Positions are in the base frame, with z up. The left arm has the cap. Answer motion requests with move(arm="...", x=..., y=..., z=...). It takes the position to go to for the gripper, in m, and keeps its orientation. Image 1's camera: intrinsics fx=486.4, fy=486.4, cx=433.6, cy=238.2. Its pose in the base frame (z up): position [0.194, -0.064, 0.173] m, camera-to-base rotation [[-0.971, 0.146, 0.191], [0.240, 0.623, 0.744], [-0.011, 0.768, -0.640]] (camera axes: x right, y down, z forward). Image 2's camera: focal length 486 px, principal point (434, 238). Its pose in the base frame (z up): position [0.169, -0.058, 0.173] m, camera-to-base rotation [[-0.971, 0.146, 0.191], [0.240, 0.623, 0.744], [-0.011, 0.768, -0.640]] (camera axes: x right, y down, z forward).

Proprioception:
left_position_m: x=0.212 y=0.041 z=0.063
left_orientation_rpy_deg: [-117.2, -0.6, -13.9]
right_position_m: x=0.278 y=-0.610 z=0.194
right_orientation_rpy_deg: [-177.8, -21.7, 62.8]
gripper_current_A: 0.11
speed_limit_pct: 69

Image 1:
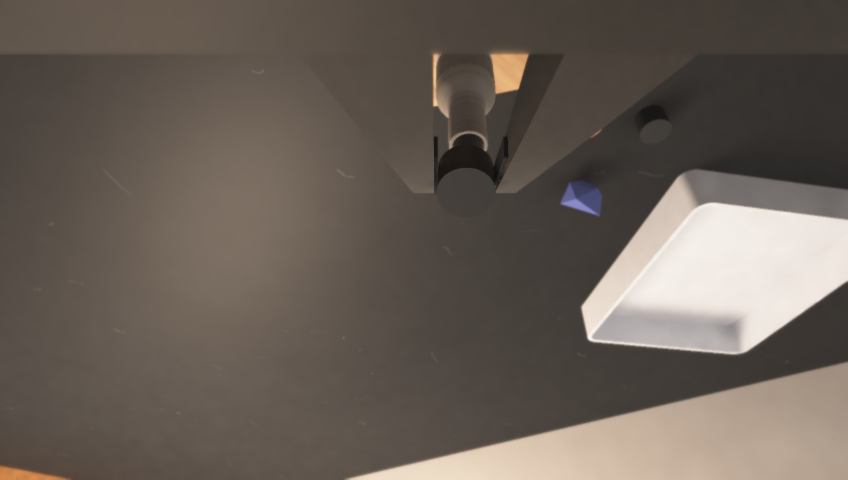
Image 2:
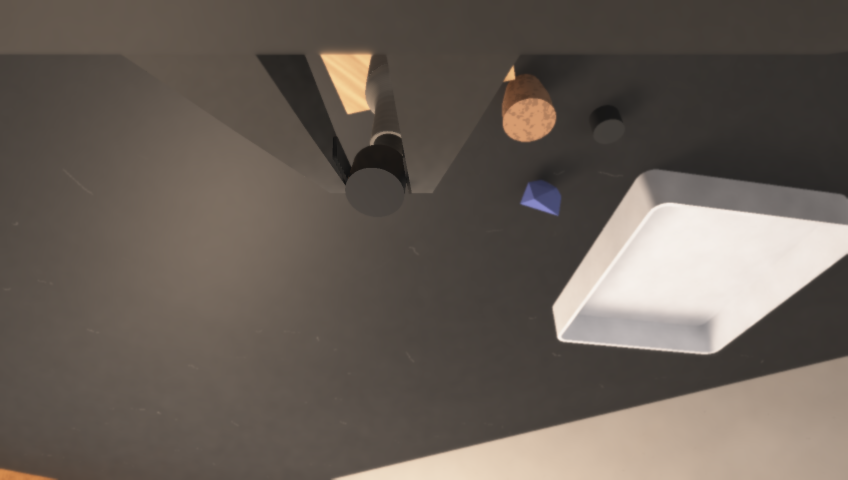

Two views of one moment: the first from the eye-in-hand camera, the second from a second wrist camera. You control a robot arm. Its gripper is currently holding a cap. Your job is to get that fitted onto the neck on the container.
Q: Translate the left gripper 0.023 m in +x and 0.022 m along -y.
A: move(arm="left", x=0.235, y=0.019, z=0.063)

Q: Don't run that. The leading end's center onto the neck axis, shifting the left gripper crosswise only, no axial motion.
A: move(arm="left", x=0.211, y=0.044, z=0.063)
